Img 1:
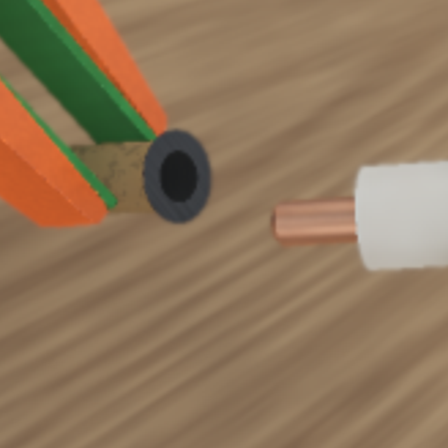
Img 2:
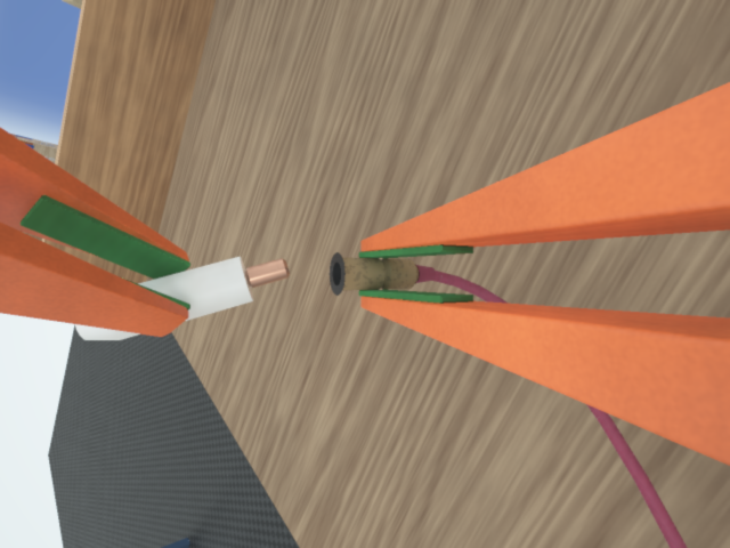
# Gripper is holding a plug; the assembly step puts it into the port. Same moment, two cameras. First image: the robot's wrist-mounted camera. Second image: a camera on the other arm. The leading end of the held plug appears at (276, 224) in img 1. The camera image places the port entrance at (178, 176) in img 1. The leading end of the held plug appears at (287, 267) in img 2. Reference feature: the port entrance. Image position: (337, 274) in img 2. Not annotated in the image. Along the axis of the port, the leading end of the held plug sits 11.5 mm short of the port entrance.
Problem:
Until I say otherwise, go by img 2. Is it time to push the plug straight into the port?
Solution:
Not yet. Swing the plug's tail end 16° toward the top of the picture and 13° nearer to the camera, pivoting on its tip. Move the plug 1.7 mm toward the bottom of the picture and 6.7 mm nearer to the camera. Then slide it straight in.
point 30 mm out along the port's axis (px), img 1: (393, 169)
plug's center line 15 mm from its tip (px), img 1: (401, 216)
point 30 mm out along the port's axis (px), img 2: (217, 274)
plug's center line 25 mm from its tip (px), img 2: (192, 294)
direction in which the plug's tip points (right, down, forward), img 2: [0.94, -0.28, 0.20]
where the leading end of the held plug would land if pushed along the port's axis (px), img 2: (328, 267)
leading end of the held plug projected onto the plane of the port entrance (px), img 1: (200, 224)
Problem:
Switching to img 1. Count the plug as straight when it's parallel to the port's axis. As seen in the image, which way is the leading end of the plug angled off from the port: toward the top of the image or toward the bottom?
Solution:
bottom
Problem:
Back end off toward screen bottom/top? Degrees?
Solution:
Toward screen top, 3°
